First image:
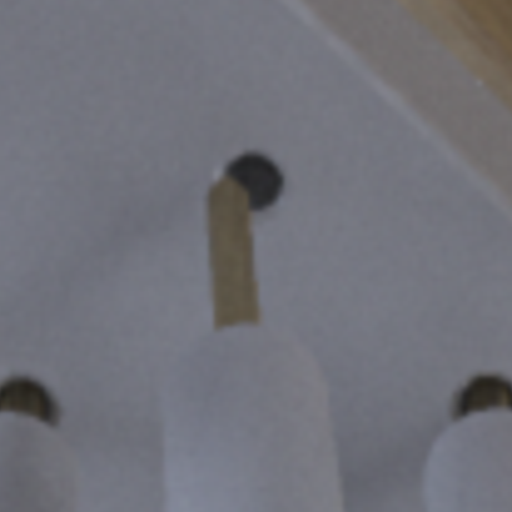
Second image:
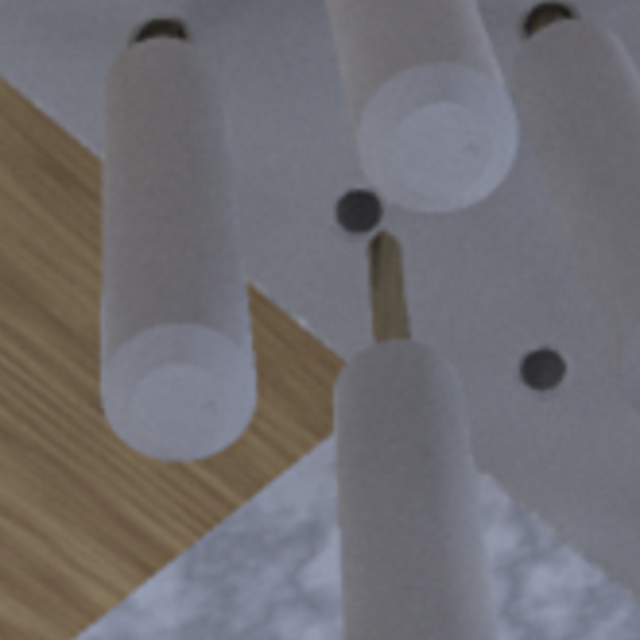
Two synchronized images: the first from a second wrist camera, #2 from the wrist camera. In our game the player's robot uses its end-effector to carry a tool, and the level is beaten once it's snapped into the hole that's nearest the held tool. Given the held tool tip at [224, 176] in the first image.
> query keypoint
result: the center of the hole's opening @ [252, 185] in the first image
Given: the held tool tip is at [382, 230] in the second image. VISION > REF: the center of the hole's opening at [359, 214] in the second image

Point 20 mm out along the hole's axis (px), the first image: [247, 282]
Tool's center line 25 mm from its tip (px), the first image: [237, 316]
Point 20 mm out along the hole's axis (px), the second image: [378, 304]
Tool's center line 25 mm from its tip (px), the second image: [391, 335]
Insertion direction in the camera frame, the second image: [-0.07, -0.47, 0.88]
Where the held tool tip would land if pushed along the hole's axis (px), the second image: [380, 225]
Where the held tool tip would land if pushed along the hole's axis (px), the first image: [225, 171]

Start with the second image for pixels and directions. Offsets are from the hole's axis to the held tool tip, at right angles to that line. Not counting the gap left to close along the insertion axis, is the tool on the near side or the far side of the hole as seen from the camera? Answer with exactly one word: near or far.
far

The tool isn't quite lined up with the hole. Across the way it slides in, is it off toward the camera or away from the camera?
away

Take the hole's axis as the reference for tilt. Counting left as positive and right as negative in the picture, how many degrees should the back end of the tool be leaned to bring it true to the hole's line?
-2.6°

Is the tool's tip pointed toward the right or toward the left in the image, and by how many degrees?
Toward the right, 2.6°

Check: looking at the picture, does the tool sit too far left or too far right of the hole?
Too far right

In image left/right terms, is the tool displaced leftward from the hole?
No

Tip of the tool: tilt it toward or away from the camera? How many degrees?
Toward, 3.1°

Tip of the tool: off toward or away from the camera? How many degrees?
Away, 3.1°

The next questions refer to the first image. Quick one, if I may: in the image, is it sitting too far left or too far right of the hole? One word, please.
left

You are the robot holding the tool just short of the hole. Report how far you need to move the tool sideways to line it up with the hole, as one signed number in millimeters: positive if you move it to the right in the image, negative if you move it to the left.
+2.0 mm
